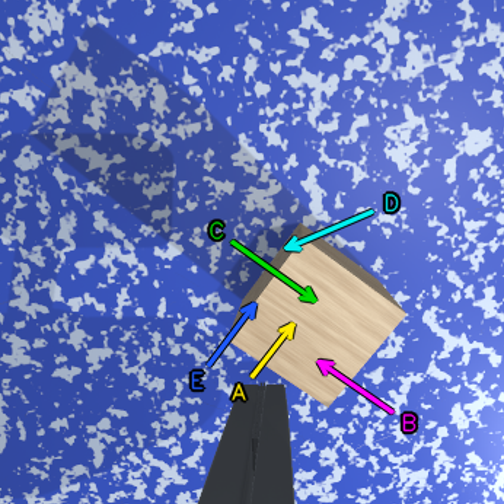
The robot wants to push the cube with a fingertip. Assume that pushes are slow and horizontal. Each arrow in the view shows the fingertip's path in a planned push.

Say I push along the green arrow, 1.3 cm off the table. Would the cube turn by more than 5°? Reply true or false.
false
